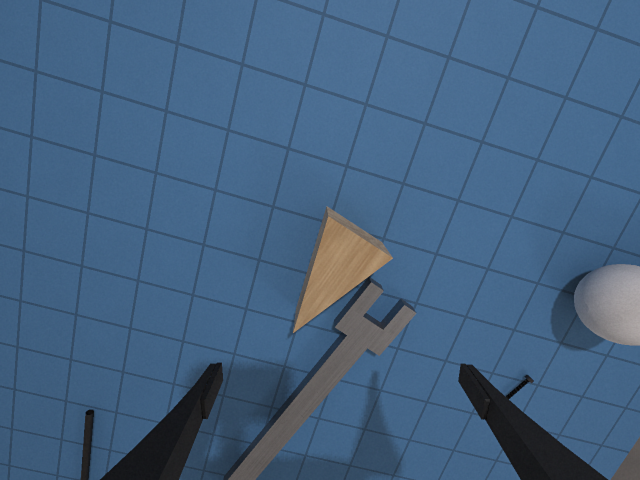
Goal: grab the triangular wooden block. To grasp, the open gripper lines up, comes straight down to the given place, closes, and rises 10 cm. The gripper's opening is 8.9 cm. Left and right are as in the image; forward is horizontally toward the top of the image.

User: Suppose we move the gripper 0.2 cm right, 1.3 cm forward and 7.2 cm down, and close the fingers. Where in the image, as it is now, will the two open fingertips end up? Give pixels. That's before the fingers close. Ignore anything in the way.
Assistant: (258, 269) and (413, 270)

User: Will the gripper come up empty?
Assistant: No.

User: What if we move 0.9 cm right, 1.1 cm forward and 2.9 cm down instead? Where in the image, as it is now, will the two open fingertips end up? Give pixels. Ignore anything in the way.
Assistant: (258, 308) and (455, 309)

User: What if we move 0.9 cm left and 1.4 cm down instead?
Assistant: (210, 350) and (424, 350)
